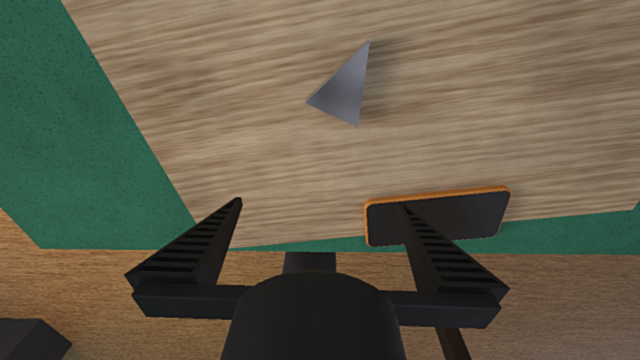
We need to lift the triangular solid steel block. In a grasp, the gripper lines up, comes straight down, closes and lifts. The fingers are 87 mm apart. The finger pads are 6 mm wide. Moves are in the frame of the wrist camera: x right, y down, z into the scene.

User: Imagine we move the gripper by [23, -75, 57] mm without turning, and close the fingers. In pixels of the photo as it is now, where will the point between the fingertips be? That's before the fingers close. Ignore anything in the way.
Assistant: [348, 102]

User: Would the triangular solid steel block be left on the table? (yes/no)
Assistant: no
